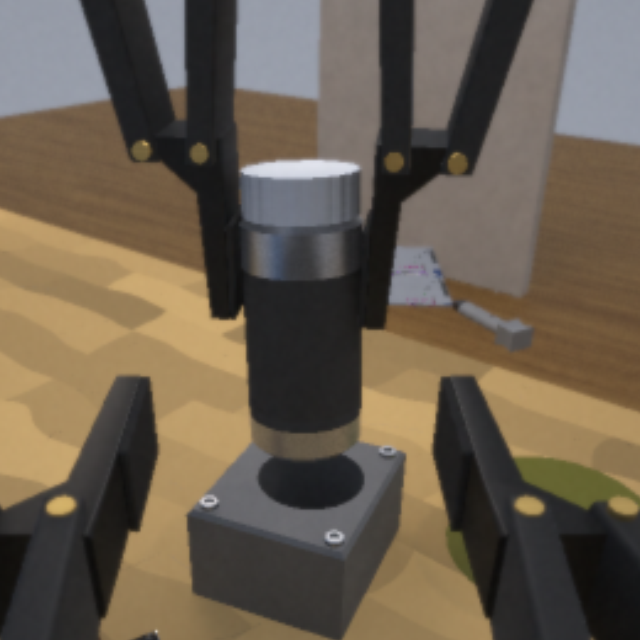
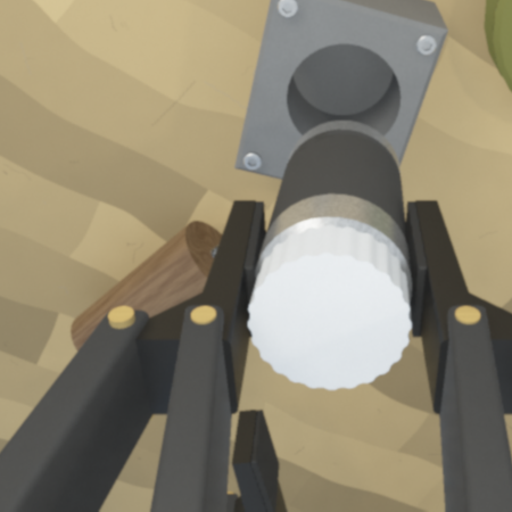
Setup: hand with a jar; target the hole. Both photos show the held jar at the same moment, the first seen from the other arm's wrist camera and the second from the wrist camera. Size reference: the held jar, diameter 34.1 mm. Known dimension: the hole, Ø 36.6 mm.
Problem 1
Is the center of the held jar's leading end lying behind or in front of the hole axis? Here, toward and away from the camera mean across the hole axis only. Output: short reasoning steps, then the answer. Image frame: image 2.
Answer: Image 2: leading end at [343, 172], hole at [343, 100]
Image 1: leading end at [305, 438], hole at [311, 476]
Let g be the gap along the axis, d the offset away from image 2's camera, and s the offset to the right in image 2
s ≈ -0.6 mm
In image 2 it looks 21.4 mm out along the axis: 0.36 g + 0.93 d = 21.4
In image 1 it looks 11.9 mm out along the axis: 0.82 g - 0.58 d - 0.05 s = 11.9
Solving: g = 24.1 mm, d = 13.7 mm
=> behind
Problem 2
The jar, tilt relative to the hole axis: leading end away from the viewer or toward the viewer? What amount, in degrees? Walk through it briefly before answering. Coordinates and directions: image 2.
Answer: If it were straight, the jar would be seen about 27° from end-on
It's seen about 22° from end-on
Its back end leans 27 - 22 = 5° toward the viewer, so its leading end points away from the viewer
=> away, 5°
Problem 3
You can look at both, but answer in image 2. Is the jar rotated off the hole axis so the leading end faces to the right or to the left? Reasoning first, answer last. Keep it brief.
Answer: Leading end at [343, 172]
50 mm back along its center line: [336, 251]
If it were straight, that would be at [345, 267]
The difference has a component of 8.8 px to the left
At about 4.18 px/mm, that's 8.8 / 4.18 = 2.1 mm
Its back end leans asin(2.1 / 50) = 2° that way, so its leading end points to the right
=> right
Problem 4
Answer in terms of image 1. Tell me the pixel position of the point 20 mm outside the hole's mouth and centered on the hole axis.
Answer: [312, 427]
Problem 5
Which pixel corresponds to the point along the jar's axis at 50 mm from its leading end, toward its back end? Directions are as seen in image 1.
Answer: [302, 281]
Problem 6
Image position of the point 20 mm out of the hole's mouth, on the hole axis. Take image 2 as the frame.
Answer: [344, 125]
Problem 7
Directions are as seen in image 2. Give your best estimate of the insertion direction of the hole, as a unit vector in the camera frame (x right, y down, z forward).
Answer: [0.00, -0.53, 0.85]
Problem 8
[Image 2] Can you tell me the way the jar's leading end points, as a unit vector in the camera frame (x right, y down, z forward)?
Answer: [0.04, -0.46, 0.89]
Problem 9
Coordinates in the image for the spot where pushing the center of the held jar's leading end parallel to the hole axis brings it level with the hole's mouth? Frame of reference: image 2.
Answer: [342, 139]
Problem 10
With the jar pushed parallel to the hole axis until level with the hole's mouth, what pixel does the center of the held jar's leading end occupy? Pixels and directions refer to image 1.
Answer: [304, 500]
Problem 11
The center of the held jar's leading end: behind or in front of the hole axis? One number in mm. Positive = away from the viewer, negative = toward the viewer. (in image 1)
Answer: -13.5
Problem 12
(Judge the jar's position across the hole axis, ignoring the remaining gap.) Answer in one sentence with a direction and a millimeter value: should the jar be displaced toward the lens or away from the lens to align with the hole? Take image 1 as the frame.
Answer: It should be displaced 13.5 mm away from the lens.
